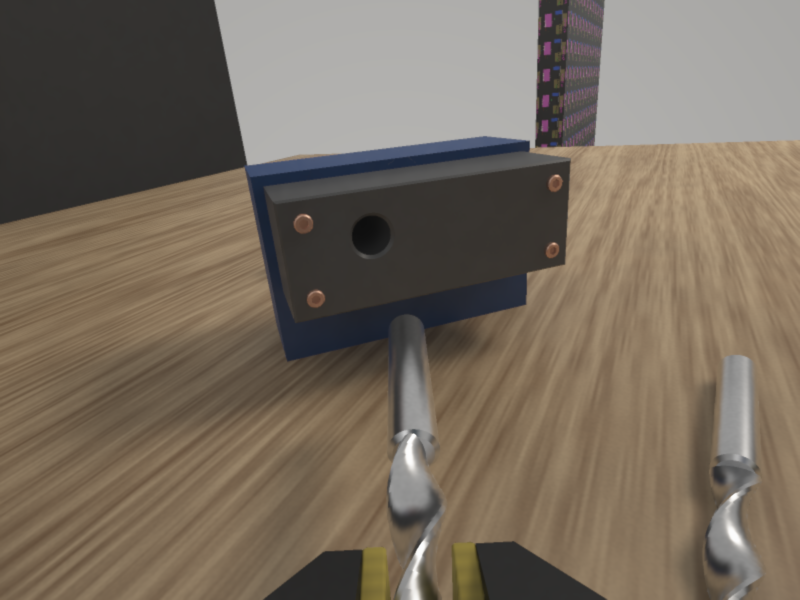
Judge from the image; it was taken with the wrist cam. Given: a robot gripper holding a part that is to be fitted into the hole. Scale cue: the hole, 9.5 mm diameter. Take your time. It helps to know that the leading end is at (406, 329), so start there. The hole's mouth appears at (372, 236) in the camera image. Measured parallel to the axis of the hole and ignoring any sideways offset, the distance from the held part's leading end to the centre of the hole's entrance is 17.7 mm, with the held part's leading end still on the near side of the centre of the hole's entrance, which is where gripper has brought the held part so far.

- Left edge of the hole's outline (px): (352, 237)
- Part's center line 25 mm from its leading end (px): (410, 397)
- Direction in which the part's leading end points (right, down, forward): [-0.01, -0.40, 0.92]
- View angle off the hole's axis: 21°
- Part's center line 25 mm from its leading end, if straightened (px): (457, 387)
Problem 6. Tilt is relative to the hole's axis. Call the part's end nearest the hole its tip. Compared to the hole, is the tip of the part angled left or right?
Right.
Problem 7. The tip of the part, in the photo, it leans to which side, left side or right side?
right
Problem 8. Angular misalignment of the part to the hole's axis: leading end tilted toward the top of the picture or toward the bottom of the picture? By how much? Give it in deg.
2° up
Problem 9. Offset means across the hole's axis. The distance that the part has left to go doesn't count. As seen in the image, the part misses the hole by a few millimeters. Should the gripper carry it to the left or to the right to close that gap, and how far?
To the left, 2 mm
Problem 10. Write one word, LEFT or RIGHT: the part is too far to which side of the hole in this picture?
RIGHT
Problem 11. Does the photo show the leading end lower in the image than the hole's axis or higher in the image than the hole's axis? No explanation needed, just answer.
Lower
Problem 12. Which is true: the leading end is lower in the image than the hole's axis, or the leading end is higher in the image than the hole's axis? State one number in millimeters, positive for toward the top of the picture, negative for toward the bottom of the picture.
-16
